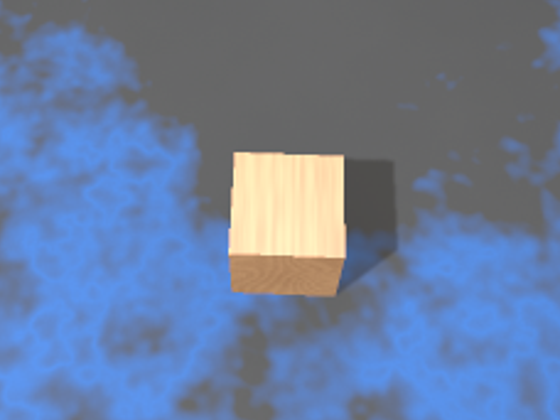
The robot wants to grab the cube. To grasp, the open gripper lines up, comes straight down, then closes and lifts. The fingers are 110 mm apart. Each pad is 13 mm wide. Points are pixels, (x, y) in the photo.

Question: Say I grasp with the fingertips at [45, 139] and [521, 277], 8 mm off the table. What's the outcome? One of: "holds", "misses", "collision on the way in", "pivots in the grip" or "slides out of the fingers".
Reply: holds
